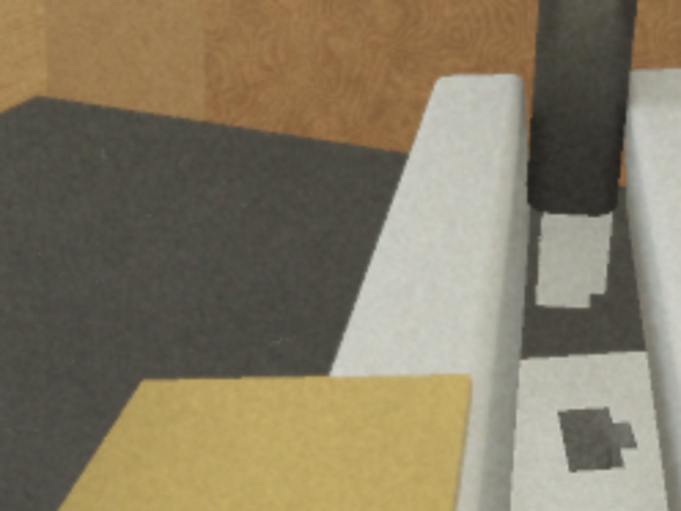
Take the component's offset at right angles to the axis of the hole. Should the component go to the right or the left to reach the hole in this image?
The right

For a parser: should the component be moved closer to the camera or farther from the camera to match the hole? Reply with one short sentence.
It should be moved closer to the camera.

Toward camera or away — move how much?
12.0 mm toward the camera.

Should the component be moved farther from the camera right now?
No

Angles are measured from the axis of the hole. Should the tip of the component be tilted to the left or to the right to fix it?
The tip should be tilted to the right.

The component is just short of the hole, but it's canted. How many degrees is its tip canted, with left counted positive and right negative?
+4.2°

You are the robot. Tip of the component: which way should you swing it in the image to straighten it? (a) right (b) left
a

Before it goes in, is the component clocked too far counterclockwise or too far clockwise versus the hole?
clockwise

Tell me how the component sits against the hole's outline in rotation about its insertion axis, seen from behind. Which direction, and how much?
Clockwise, 7.4 degrees

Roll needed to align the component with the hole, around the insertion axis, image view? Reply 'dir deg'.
ccw 7.4

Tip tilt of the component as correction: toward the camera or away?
As correction, the tip should be tilted 5.1° toward the camera.
